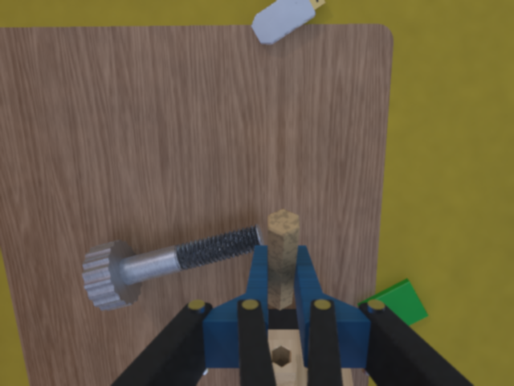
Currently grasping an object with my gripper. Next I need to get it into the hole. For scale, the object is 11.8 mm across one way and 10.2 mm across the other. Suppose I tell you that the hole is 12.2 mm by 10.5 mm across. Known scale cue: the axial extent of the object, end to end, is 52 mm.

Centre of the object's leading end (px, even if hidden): (279, 298)
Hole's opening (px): (281, 355)
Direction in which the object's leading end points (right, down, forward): [0.00, 0.68, 0.73]
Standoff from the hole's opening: 74 mm
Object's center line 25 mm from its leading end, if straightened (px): (281, 266)
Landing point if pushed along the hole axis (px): (276, 359)
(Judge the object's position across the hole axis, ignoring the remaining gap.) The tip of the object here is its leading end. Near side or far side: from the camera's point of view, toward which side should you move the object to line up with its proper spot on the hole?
Far side
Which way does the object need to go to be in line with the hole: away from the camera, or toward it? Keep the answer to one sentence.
It needs to go away from the camera.
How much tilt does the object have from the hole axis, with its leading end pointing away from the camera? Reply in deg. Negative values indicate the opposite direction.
0
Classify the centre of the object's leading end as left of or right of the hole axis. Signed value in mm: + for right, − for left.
-3
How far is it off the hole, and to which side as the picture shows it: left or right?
3 mm to the left
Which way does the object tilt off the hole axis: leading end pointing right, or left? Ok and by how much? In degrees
0°
